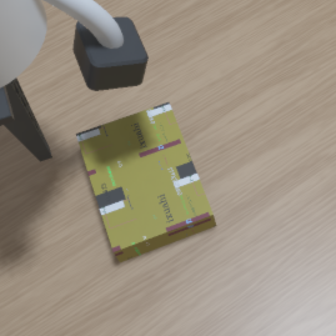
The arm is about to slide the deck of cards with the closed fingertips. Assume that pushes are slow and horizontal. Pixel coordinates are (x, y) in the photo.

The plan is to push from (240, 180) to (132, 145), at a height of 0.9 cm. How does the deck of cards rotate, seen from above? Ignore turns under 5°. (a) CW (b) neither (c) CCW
c
